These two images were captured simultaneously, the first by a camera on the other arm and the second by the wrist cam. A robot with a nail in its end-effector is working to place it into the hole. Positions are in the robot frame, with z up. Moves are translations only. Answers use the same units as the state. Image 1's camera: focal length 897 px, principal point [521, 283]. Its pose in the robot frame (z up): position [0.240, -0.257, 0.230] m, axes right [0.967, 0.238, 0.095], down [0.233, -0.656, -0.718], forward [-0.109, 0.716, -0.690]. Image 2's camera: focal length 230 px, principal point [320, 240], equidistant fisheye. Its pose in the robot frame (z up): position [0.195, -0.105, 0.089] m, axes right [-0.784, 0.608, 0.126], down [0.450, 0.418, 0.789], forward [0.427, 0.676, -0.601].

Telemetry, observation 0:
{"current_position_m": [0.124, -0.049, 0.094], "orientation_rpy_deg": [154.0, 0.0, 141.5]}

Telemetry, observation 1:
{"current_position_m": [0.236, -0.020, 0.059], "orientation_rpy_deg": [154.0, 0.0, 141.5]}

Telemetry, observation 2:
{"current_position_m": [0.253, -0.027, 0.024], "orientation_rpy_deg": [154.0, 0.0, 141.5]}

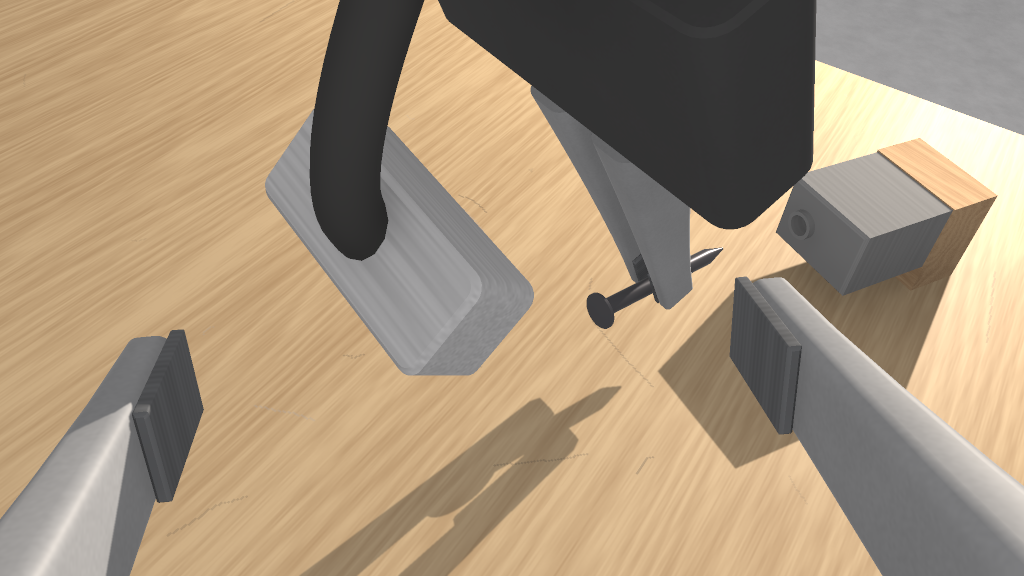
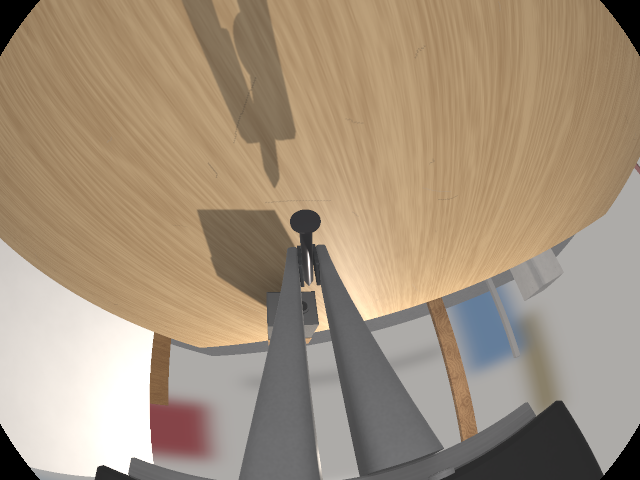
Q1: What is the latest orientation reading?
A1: [154.0, 0.0, 141.5]
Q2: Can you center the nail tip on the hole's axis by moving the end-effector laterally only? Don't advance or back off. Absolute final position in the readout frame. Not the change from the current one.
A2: [0.253, -0.027, 0.023]
